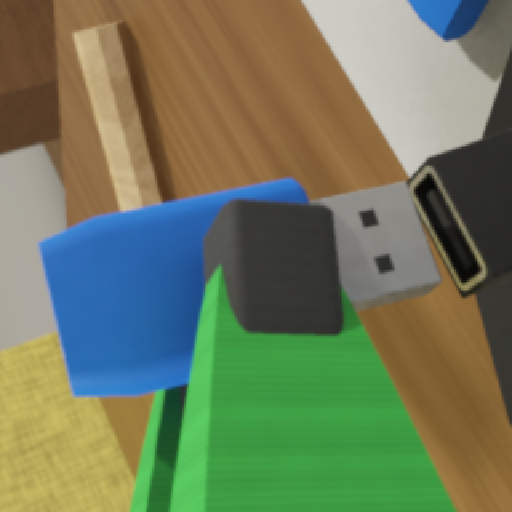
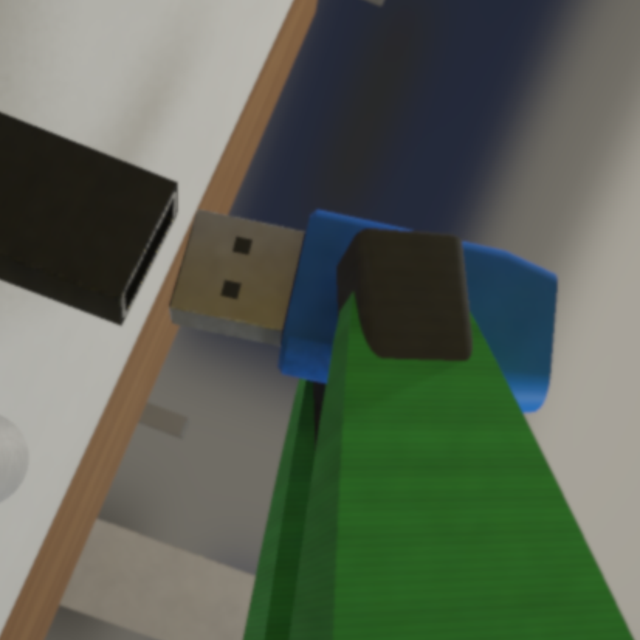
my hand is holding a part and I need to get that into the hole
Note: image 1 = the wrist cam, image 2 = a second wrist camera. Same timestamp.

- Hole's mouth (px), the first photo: [446, 228]
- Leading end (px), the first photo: [418, 237]
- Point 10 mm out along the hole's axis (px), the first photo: [371, 256]
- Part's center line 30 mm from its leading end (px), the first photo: [151, 297]
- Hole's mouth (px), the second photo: [149, 254]
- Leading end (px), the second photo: [184, 265]
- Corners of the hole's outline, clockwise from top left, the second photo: [173, 195], [173, 218], [125, 313], [123, 294]
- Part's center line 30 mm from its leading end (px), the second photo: [457, 323]
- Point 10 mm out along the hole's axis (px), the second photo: [238, 288]
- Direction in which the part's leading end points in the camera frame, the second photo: [-0.98, -0.21, -0.06]
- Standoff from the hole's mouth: 3.8 mm
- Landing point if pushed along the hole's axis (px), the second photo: [150, 252]
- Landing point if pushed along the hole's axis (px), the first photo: [445, 227]
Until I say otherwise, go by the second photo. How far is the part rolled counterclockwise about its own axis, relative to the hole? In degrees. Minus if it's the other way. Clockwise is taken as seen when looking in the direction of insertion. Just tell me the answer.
0.0
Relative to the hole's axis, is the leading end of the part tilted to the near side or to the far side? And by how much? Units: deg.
Far side, 0.7°
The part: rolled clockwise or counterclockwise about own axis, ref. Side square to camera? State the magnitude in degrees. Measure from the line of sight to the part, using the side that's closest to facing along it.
Clockwise, 25.6°
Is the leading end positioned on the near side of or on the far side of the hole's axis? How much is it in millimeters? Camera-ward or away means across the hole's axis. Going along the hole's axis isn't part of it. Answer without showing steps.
0.0 mm
